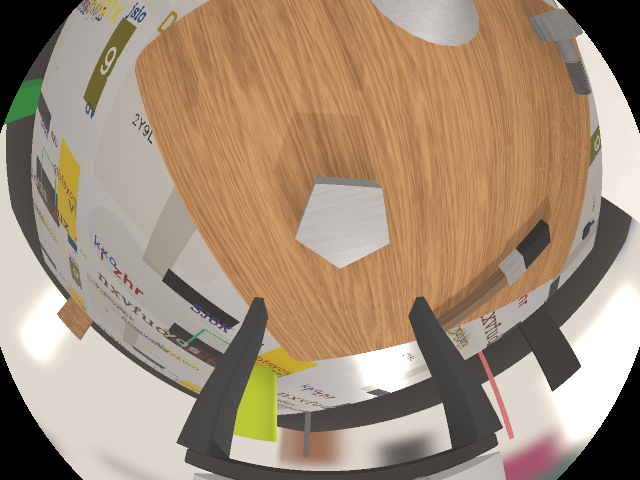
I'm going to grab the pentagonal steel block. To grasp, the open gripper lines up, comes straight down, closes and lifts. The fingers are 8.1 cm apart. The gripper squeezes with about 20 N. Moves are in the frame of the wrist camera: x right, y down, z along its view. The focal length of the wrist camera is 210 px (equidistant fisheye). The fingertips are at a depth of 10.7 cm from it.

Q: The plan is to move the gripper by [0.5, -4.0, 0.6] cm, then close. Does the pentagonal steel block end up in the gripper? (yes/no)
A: no

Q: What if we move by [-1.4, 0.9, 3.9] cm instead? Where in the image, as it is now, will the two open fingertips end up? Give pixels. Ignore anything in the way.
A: [261, 302] and [371, 304]

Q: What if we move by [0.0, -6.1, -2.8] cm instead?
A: [247, 181] and [439, 186]

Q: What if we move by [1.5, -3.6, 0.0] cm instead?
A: [292, 241] and [437, 242]

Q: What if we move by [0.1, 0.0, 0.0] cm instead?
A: [268, 308] and [414, 307]

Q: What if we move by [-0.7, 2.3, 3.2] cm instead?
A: [269, 324] and [382, 325]

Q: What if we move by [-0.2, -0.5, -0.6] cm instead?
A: [258, 302] and [413, 302]

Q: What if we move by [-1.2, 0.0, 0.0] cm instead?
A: [245, 306] and [392, 309]
